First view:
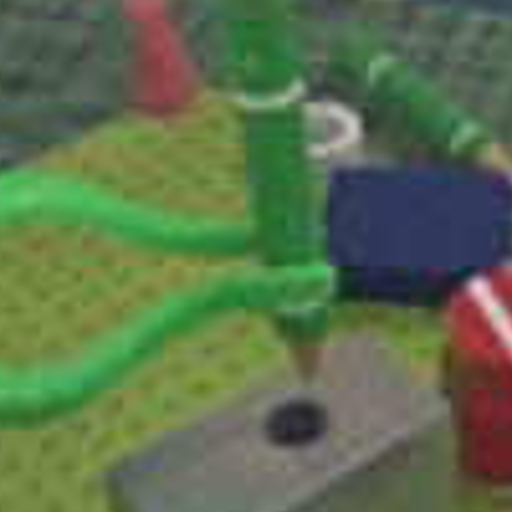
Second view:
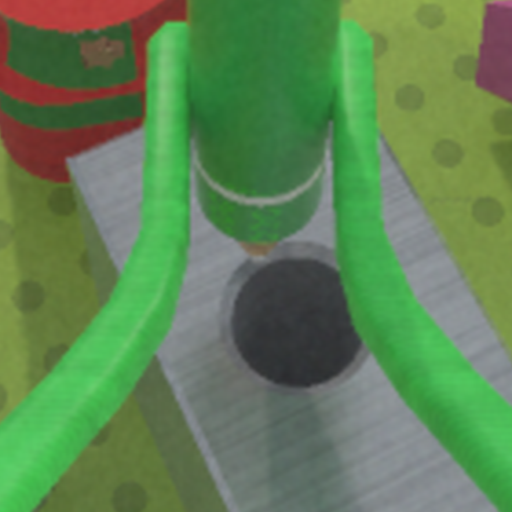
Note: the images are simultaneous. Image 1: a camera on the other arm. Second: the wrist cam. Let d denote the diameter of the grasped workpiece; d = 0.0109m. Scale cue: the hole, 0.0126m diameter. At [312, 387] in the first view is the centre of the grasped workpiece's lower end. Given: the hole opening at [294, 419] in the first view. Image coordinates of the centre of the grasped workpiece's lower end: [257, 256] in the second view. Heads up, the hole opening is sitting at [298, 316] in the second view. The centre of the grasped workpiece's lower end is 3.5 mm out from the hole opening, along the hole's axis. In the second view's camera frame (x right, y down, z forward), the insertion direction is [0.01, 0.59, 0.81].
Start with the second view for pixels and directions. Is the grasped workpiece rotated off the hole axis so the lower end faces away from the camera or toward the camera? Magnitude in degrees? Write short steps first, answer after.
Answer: If it were straight, the grasped workpiece would be seen about 23° from end-on
It's seen about 22° from end-on
Its upper end leans 23 - 22 = 1° toward the camera, so its lower end points away from the camera
Answer: away, 1°

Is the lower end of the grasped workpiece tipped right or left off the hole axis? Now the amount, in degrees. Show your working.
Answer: Lower end at [257, 256]
30 mm back along its center line: [261, 110]
If it were straight, that would be at [253, 105]
The difference has a component of 7.5 px right
At about 12.75 px/mm, that's 7.5 / 12.75 = 0.6 mm
Its upper end leans asin(0.6 / 30) = 1° that way, so its lower end points left
Answer: left, 1°

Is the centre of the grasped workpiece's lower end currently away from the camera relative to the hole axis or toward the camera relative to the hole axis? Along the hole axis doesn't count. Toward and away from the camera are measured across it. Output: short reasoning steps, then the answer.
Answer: The second view: lower end at [257, 256], hole at [298, 316]
The first view: lower end at [312, 387], hole at [294, 419]
Let g be the gap along the axis, d the offset away from the second view's camera, and s the offset to the right in the second view
s ≈ -3.9 mm
In the second view it looks 5.2 mm out along the axis: 0.35 g + 0.94 d + 0.03 s = 5.2
In the first view it looks 5.3 mm out along the axis: 0.7 g + 0.02 d - 0.71 s = 5.3
Solving: g = 3.5 mm, d = 4.4 mm
Answer: away

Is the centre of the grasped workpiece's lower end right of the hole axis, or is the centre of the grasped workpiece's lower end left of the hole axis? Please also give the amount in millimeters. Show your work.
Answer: Lower end at [257, 256], hole at [298, 316]
Gap along the axis ≈ 3.5 mm
Pushed straight in, it lands at [257, 271]
Its miss has a component of 41.2 px left
Scale that way ≈ 10.65 px/mm
Offset = 41.2 / 10.65 = 3.9 mm
Answer: left, 3.9 mm
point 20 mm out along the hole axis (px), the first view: [282, 340]
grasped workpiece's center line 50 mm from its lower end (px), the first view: [279, 171]
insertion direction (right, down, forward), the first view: [0.06, 0.66, 0.75]
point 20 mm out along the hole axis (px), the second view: [301, 228]
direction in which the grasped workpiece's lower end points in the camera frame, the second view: [-0.01, 0.58, 0.82]
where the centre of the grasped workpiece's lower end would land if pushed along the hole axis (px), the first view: [314, 401]

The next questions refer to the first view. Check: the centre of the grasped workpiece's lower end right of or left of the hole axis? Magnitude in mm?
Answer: right, 4.2 mm

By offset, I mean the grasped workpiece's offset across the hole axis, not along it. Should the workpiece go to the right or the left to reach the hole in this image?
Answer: The left
